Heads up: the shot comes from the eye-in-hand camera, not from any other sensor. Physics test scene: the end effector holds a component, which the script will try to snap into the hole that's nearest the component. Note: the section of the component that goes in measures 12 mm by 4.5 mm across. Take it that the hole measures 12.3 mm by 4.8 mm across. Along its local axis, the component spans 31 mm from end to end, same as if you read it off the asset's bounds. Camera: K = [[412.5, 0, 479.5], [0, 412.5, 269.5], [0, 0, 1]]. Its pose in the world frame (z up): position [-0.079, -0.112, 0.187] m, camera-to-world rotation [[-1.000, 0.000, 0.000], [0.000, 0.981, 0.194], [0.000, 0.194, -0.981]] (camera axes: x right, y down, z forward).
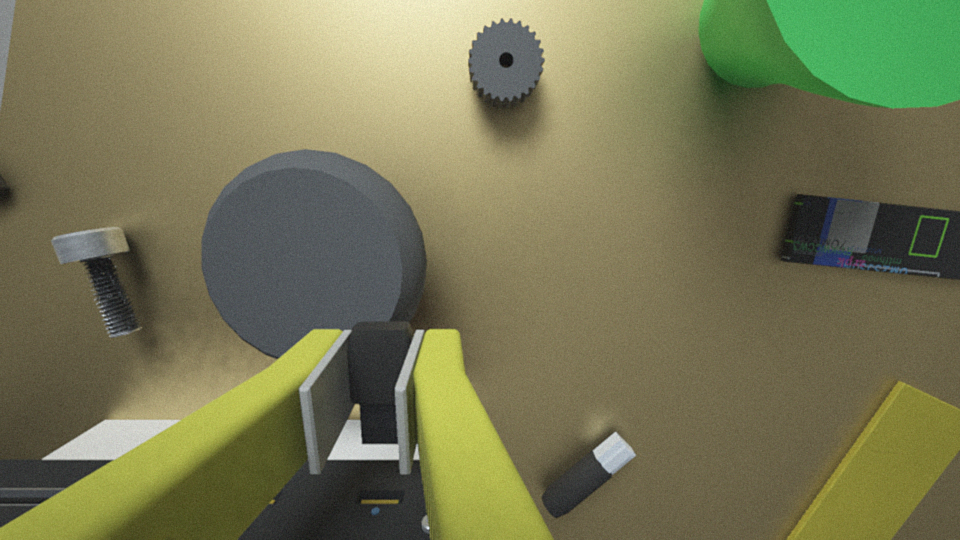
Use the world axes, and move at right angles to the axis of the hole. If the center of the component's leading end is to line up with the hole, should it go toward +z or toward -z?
+z
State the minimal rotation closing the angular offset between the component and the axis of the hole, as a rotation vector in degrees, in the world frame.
[0, 0, 0]
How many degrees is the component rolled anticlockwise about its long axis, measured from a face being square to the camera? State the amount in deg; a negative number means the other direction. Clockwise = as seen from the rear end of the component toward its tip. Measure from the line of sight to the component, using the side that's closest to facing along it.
-14
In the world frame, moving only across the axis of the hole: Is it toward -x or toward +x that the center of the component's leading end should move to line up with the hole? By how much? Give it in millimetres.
2.0 mm +x
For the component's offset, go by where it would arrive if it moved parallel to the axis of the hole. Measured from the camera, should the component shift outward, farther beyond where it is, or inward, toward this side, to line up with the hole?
Inward
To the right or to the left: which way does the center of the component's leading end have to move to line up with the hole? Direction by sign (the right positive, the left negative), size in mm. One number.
-2.4
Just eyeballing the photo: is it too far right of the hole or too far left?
It's too far right.
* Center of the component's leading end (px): x=386, y=439
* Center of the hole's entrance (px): x=380, y=496
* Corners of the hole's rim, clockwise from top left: x=359, y=490, x=405, y=490, x=402, y=503, x=354, y=503
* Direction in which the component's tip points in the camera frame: [0.00, 0.98, 0.19]
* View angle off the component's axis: 57°
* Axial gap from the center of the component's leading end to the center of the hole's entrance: 15.6 mm
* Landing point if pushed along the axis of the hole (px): x=389, y=492
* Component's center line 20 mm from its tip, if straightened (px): x=383, y=368
